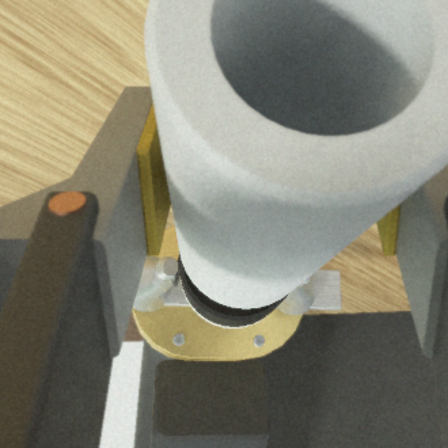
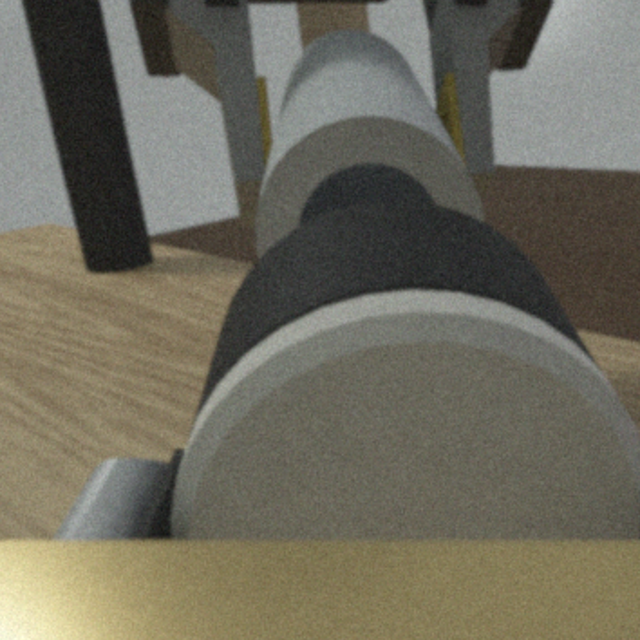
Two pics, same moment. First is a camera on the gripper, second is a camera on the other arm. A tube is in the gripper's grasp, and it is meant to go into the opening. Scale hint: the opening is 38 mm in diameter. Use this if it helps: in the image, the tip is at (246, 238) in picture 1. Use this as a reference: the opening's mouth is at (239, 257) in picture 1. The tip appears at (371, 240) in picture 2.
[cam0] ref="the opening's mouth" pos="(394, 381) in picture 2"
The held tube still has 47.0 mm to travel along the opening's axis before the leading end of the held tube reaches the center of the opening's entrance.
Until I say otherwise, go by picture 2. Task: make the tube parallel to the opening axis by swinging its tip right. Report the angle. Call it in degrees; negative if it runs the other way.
0
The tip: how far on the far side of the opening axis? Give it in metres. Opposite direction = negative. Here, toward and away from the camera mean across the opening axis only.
-0.0031
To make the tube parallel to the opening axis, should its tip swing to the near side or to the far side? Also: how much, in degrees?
1° to the near side
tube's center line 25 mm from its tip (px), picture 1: (253, 219)
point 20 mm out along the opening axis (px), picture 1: (243, 245)
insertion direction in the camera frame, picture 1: [-0.11, 0.40, 0.91]
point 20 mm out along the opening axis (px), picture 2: (385, 319)
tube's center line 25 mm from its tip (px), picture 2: (365, 198)
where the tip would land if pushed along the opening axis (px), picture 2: (386, 356)
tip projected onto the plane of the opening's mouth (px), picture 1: (236, 266)
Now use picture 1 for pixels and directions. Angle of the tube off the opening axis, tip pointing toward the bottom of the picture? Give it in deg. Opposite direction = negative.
-1
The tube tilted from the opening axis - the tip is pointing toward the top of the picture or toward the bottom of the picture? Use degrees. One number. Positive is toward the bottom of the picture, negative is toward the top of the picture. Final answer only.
-1
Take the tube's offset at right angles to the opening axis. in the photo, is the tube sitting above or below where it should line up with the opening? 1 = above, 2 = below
2
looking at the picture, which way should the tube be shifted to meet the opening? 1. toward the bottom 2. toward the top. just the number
2
